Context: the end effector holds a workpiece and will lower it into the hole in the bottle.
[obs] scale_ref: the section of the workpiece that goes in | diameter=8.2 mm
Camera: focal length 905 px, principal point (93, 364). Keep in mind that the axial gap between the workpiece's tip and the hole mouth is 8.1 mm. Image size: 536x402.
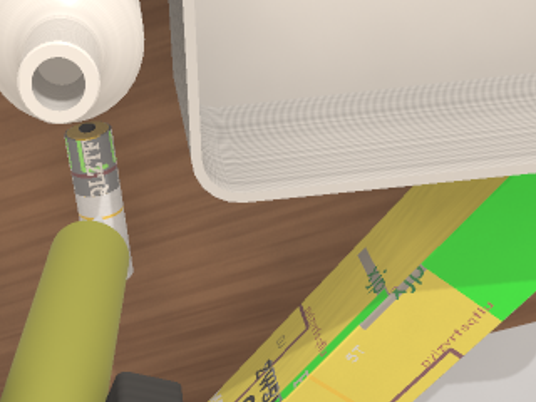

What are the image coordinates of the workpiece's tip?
(98, 219)

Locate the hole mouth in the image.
(58, 84)

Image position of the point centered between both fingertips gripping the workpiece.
(45, 394)

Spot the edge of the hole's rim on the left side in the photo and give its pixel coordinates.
(31, 83)

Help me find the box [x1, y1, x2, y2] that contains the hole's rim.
[31, 57, 85, 110]

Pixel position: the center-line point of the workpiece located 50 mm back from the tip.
(65, 356)

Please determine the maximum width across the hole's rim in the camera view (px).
55 px

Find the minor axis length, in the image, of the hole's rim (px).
53 px

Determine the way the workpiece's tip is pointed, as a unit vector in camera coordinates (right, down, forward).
[0.11, -0.55, 0.83]

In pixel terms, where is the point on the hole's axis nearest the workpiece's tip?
(56, 98)

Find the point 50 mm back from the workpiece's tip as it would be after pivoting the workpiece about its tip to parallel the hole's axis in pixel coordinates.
(99, 366)

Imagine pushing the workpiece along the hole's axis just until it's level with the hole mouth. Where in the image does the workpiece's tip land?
(98, 202)

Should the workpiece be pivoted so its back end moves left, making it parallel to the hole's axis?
No

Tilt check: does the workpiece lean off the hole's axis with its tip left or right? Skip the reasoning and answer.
Right

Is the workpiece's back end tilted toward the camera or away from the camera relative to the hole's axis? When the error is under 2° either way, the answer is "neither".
neither

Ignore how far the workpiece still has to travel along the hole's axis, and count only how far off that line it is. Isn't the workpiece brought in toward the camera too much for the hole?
No
